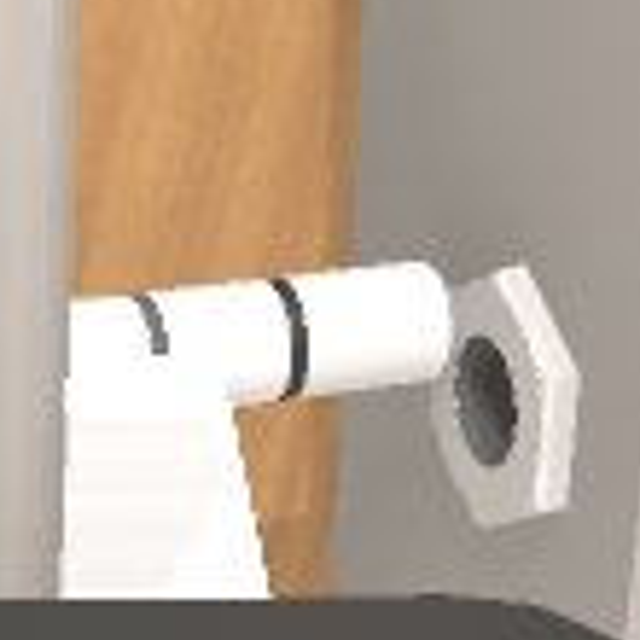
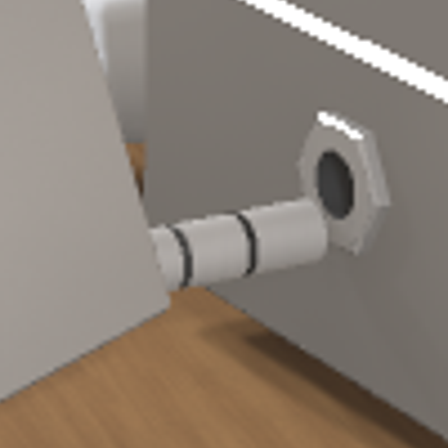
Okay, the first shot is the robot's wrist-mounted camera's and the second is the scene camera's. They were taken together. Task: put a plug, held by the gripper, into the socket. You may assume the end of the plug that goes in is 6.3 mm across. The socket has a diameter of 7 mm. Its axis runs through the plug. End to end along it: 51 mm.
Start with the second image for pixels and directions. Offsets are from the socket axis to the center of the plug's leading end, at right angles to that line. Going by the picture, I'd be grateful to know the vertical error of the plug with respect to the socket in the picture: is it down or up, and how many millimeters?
Down, 4 mm

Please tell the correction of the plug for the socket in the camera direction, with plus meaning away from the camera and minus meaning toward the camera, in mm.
-5 mm

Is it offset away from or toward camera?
Away
